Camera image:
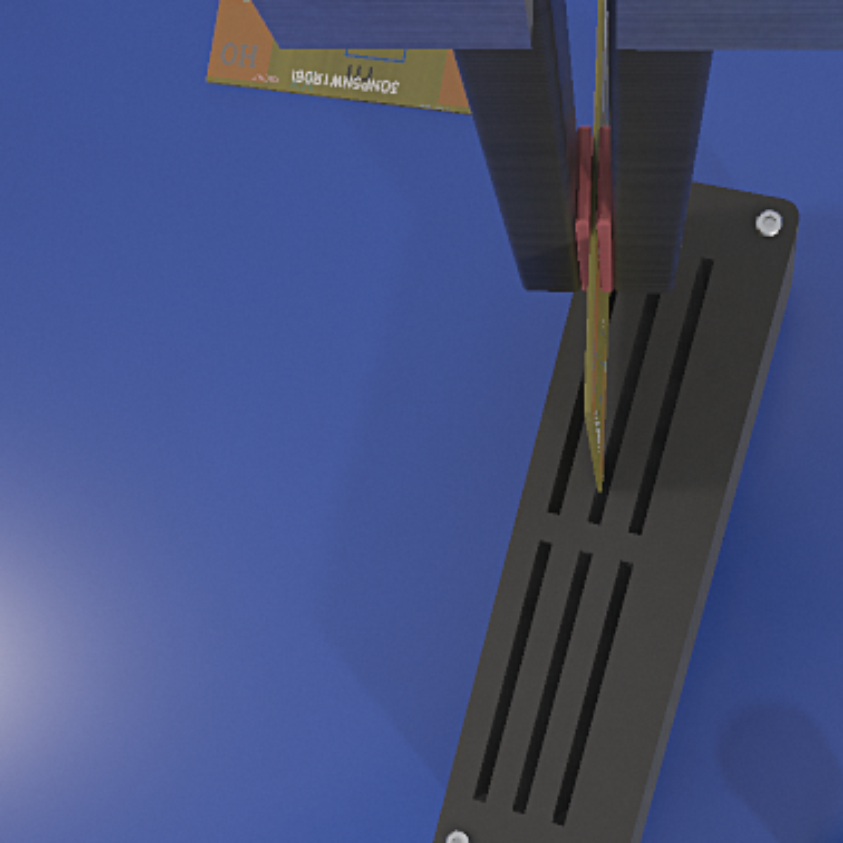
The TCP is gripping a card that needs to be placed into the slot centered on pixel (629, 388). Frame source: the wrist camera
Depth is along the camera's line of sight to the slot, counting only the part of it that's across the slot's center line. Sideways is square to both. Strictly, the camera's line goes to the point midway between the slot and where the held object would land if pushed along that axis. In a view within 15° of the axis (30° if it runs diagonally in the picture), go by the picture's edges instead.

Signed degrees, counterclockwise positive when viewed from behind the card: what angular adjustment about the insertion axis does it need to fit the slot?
-13
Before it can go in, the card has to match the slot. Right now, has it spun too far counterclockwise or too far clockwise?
counterclockwise
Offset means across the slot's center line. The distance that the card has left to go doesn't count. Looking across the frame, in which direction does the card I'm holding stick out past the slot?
To the left.
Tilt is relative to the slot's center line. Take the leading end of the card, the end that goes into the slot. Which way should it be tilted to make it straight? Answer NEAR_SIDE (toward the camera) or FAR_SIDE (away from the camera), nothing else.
NEAR_SIDE
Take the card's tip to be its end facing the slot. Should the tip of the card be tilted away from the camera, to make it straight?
No
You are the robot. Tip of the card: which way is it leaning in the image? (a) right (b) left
b
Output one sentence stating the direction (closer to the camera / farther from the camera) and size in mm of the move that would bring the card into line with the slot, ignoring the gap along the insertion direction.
Move it 8 mm closer to the camera.
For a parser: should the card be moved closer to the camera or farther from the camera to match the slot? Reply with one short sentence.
It should be moved closer to the camera.
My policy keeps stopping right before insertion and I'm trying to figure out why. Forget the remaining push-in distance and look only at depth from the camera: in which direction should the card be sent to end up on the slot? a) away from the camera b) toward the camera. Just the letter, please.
b
